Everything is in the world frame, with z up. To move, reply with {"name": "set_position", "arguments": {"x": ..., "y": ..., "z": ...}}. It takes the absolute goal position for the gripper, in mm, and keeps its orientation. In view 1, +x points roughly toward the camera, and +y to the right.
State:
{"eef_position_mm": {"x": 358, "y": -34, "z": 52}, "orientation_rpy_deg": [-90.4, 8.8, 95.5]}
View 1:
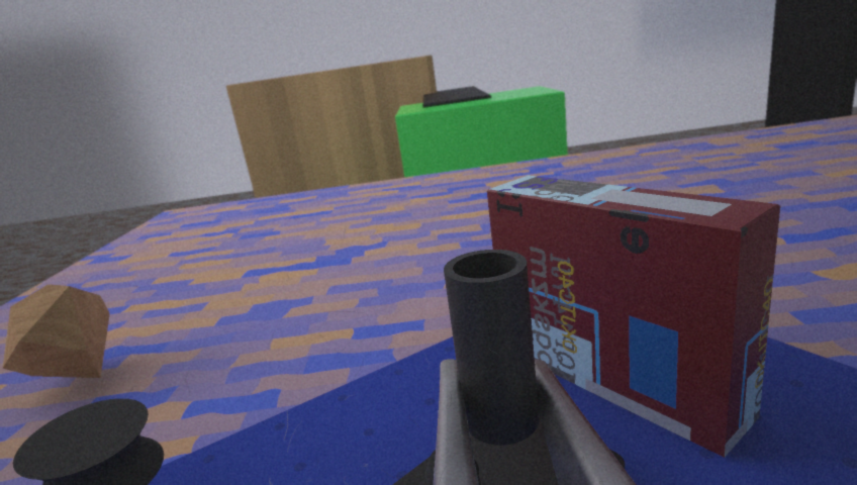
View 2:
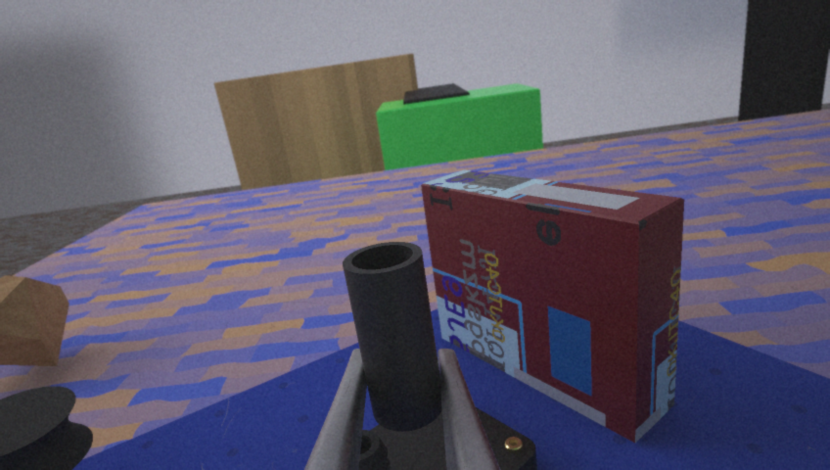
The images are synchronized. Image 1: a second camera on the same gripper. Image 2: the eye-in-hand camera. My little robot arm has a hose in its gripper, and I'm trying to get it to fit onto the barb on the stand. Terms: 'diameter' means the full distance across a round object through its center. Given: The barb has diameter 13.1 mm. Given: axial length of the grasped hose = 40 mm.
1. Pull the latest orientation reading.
[-90.4, 8.8, 95.5]

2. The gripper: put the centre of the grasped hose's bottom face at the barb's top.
{"name": "set_position", "arguments": {"x": 362, "y": -47, "z": 44}}

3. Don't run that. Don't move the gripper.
{"name": "set_position", "arguments": {"x": 358, "y": -34, "z": 52}}
